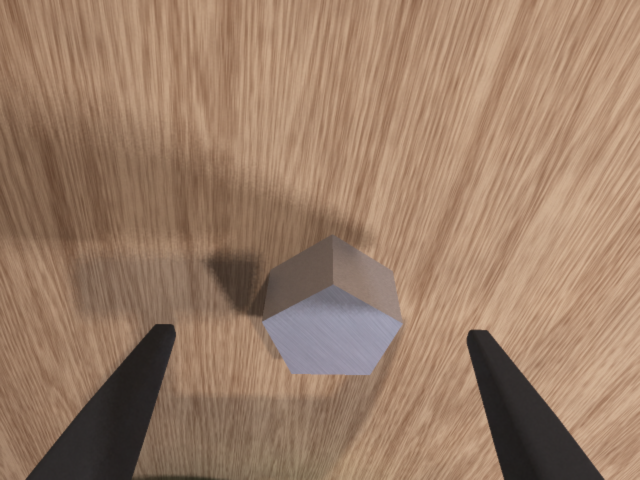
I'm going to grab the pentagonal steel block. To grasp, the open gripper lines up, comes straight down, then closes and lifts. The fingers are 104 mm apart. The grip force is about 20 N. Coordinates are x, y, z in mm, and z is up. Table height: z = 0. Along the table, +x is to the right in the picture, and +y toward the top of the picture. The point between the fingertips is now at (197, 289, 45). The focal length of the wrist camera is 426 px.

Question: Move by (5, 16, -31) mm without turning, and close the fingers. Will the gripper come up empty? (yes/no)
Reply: yes

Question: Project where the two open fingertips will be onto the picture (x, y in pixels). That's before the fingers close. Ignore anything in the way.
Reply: (202, 242) and (467, 246)

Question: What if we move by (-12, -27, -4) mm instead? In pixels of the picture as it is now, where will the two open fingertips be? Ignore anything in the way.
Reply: (160, 368) and (420, 373)

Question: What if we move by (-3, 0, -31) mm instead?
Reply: (189, 273) and (441, 278)
